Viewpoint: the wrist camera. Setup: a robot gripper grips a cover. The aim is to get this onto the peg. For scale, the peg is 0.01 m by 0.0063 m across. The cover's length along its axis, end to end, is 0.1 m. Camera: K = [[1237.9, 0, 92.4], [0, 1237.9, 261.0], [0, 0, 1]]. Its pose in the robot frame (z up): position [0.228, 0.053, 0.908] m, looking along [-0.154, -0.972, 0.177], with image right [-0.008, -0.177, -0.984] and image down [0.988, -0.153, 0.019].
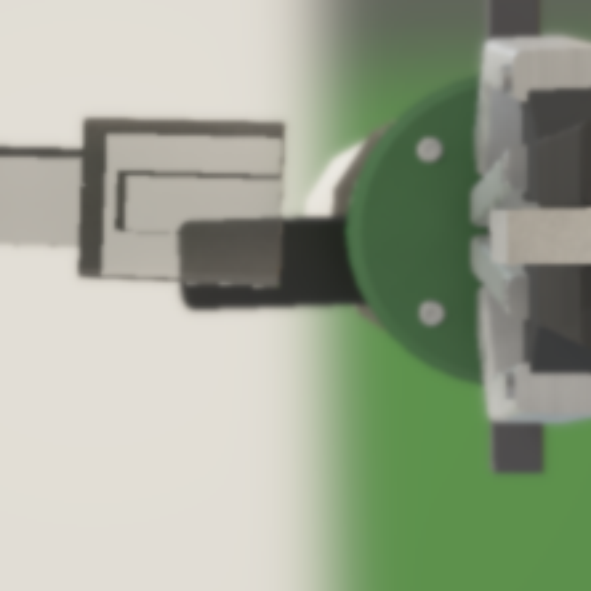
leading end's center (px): [280, 207]
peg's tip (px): [498, 236]
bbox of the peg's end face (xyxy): [490, 209, 507, 264]
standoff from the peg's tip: 25.6 mm
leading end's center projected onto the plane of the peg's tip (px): [509, 202]
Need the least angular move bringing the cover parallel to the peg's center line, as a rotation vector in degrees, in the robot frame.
[0, 3, 0]
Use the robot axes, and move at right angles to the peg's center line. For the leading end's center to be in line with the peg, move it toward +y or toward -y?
-y
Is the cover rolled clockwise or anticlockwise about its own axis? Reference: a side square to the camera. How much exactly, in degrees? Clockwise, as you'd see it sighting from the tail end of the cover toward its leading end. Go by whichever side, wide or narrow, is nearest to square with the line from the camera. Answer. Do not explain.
2° anticlockwise
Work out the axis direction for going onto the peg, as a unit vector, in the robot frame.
[0.00, -0.05, -1.00]
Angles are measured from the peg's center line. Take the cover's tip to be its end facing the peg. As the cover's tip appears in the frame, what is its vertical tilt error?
Tip tilted down
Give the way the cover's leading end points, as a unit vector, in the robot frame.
[0.05, -0.05, -1.00]
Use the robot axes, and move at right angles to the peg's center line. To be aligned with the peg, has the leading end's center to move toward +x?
yes
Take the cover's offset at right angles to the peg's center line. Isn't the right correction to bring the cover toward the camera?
No
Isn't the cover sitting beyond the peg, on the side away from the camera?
No
